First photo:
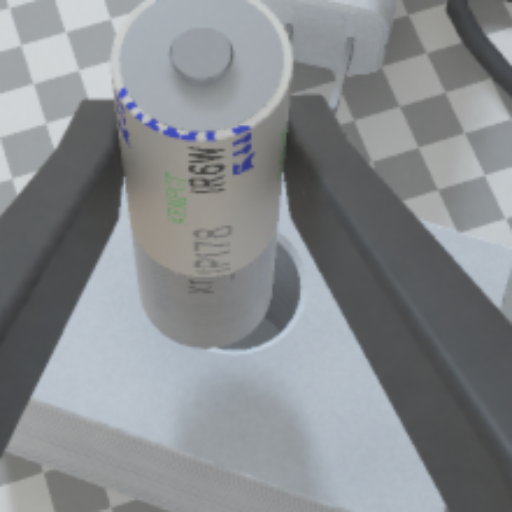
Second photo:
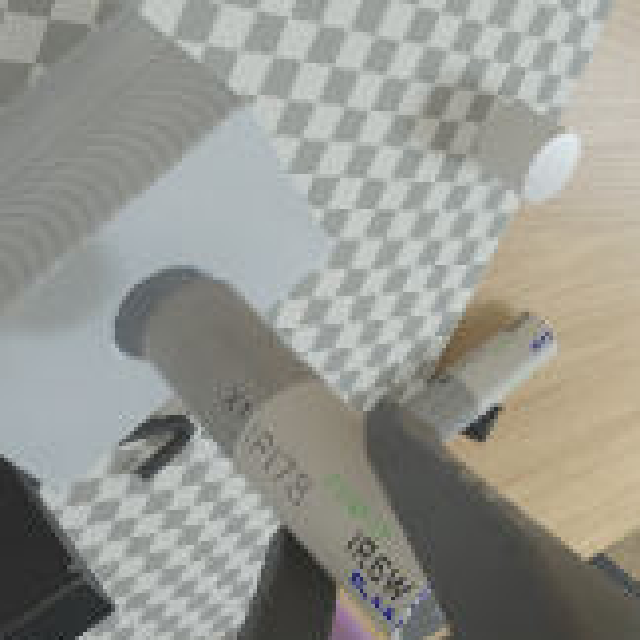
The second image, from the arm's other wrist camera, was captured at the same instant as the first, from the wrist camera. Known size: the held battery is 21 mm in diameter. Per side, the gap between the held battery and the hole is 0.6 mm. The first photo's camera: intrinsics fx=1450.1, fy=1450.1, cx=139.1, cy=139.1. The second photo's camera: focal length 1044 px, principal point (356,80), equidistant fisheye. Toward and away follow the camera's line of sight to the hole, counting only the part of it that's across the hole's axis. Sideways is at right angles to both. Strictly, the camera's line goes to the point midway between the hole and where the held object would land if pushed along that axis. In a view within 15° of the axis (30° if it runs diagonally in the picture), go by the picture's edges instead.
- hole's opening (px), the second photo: (165,316)
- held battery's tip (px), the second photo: (191,324)

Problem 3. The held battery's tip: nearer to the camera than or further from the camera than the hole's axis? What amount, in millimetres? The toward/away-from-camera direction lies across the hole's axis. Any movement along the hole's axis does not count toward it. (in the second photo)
5.5 mm nearer
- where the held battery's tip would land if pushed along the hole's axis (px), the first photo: (206,308)
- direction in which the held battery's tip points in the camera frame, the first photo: [0.05, 0.46, 0.89]
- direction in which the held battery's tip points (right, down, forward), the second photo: [-0.62, -0.45, 0.64]
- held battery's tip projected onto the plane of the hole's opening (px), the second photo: (163,293)
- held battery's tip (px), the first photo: (205,286)
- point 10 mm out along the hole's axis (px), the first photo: (233,260)
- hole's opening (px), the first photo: (233,284)
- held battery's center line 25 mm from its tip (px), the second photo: (270,412)
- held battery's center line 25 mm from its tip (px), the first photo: (204,220)
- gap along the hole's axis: 9.8 mm
